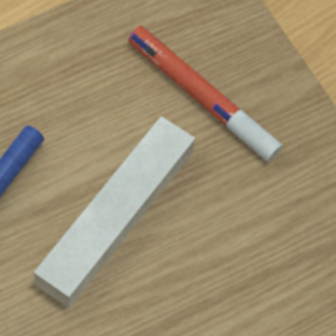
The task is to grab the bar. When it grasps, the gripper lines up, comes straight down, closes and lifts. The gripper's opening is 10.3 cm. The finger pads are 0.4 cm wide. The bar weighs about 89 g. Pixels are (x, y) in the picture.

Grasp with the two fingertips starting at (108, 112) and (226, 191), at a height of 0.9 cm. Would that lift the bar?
Yes
